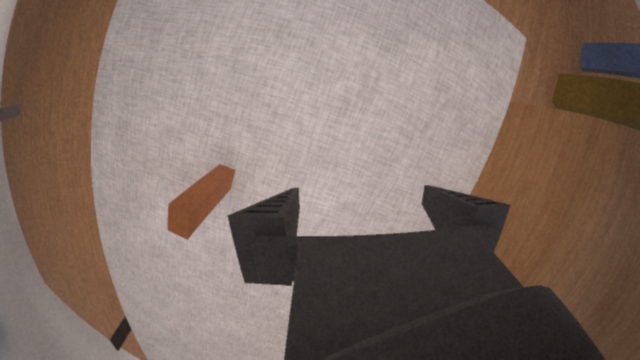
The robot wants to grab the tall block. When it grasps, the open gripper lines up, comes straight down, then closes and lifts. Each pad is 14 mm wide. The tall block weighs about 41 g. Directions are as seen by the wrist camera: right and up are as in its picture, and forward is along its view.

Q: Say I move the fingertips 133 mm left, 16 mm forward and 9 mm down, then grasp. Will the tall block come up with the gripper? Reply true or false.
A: true

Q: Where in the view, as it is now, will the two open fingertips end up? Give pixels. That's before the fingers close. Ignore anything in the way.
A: (148, 203) and (230, 206)
